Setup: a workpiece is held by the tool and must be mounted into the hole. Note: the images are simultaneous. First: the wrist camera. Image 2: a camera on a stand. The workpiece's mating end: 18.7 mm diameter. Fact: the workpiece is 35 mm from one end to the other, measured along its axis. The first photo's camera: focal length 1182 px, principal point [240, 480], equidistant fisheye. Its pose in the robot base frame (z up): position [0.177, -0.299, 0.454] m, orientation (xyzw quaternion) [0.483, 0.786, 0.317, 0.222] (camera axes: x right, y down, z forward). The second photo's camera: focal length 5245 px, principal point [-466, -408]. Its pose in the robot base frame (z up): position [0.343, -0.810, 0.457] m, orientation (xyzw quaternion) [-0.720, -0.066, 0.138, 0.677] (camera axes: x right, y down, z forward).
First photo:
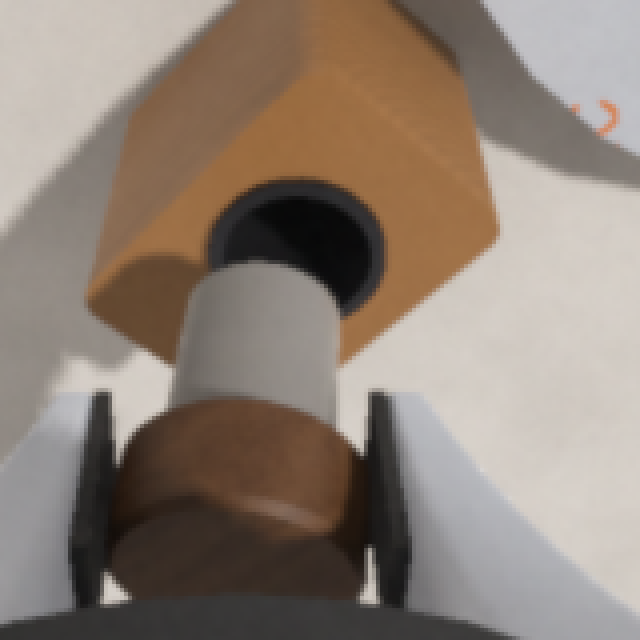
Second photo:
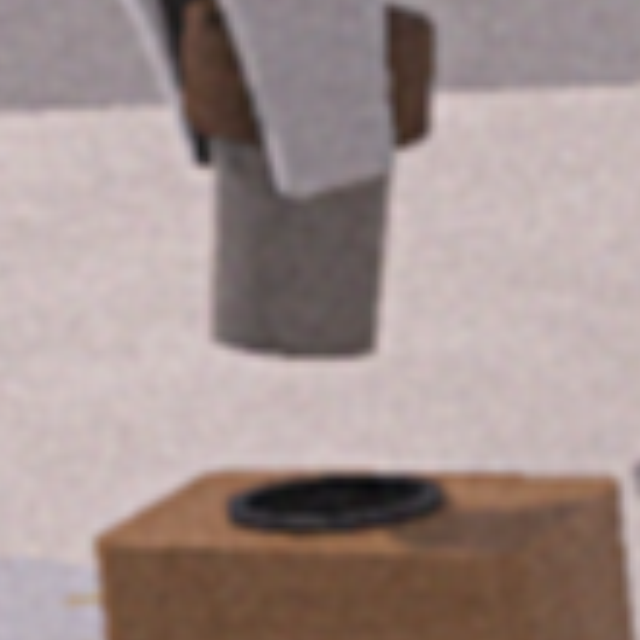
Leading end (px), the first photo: [262, 318]
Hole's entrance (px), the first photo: [297, 259]
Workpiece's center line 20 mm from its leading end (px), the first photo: [247, 454]
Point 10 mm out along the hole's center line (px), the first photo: [297, 305]
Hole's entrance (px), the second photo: [333, 496]
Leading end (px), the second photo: [293, 342]
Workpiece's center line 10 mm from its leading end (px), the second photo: [298, 249]
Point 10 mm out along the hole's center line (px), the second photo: [324, 403]
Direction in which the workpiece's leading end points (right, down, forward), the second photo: [-0.04, 1.00, 0.07]
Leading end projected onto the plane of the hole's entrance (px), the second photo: [310, 508]
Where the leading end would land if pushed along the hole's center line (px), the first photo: [266, 233]

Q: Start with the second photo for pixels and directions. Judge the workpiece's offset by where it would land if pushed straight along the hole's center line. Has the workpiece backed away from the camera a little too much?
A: No

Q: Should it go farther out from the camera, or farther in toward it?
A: Farther out from the camera, 5 mm.

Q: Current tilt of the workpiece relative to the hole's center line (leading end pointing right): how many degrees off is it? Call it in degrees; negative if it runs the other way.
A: -8.9

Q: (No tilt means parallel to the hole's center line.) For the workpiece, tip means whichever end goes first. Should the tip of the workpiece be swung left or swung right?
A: It should be swung right.

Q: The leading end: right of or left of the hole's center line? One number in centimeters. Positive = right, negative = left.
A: -0.3

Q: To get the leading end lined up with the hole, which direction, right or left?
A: Right

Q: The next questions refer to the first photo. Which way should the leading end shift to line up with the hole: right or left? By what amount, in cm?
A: 0.4 cm right

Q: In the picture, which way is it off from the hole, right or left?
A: left

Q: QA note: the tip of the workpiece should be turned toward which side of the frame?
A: Left

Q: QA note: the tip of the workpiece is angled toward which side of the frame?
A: Right
